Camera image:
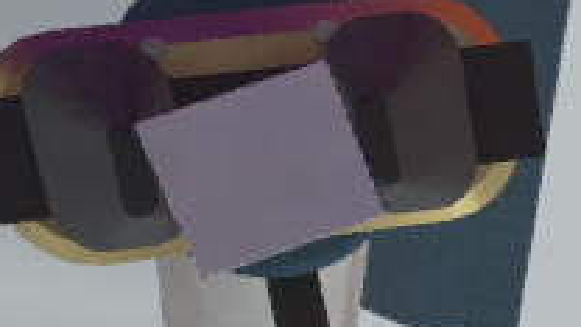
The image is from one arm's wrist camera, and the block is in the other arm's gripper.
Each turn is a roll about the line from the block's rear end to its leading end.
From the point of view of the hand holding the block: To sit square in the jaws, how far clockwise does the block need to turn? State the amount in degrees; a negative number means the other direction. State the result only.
-12
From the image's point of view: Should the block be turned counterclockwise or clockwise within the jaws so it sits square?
clockwise
